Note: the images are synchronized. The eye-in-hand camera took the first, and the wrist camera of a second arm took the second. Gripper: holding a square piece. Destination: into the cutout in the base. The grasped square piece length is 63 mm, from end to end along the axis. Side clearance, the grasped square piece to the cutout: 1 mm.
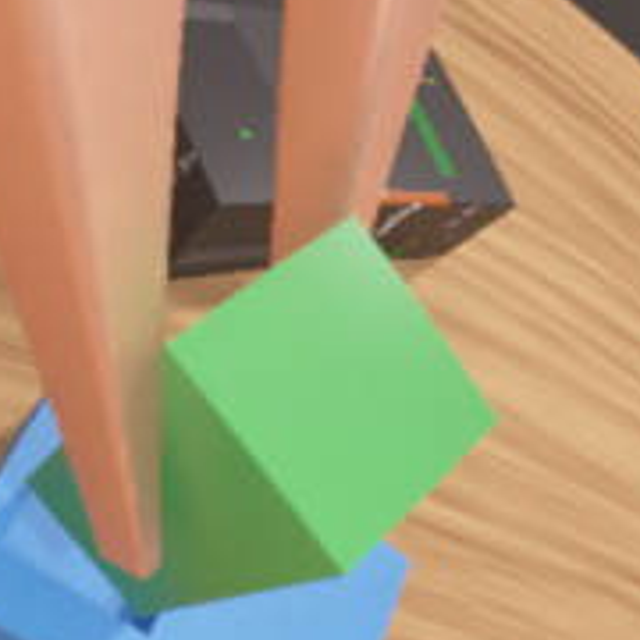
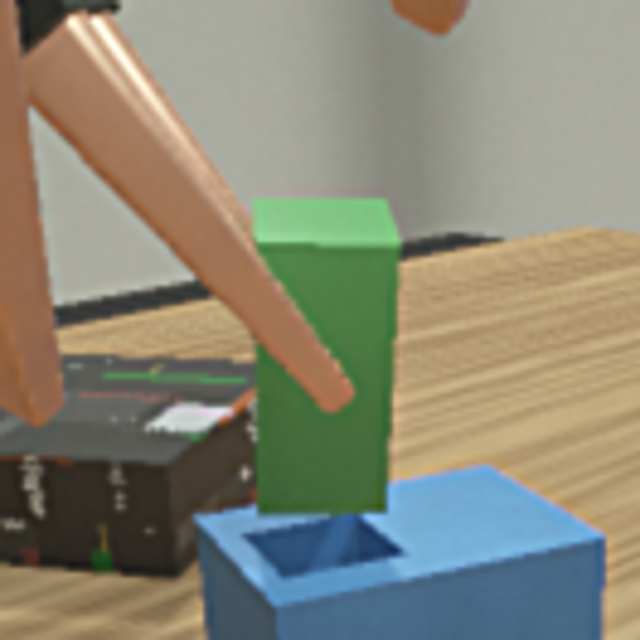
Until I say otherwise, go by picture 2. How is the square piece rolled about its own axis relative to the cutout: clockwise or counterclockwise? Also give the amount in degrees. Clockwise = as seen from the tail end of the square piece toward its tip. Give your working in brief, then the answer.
Across its tip, its midline runs from [256, 485] to [380, 483]
Matched to the cutout, that would run from [260, 494] to [375, 474]
So it's rolled about 18° clockwise
Answer: 18° clockwise
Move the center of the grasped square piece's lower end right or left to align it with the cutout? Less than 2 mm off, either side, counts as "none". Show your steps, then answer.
Tip at [319, 484], cutout at [322, 544]
Gap along the axis ≈ 15.6 mm
Pushed straight in, it lands at [322, 545]
Its miss has a component of 0.6 px left
Scale that way ≈ 4.2 px/mm
Offset = 0.6 / 4.2 = 0.1 mm
Answer: none
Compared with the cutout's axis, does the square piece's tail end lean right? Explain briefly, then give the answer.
Tip at [319, 484]
50 mm back along its center line: [322, 280]
If it were straight, that would be at [307, 270]
The difference has a component of 14.3 px right
At about 4.6 px/mm, that's 14.3 / 4.6 = 3.1 mm
Its tail end leans asin(3.1 / 50) = 4° that way, so its tip points left
Answer: yes
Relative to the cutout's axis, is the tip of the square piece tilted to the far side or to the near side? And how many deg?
10° to the far side
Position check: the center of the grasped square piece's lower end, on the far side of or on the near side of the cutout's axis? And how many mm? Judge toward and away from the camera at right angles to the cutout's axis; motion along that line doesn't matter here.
0.7 mm to the near side
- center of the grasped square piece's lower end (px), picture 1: [145, 493]
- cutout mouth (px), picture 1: [112, 520]
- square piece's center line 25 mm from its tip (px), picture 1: [204, 460]
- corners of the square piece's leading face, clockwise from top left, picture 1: [23, 481], [152, 376], [256, 507], [139, 617]
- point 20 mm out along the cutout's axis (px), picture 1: [160, 482]
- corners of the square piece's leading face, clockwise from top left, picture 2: [254, 455], [374, 454], [387, 514], [258, 516]
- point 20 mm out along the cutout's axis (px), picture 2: [318, 465]
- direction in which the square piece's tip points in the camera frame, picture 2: [-0.05, 0.86, 0.51]
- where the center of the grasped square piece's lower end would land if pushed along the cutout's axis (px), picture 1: [109, 522]
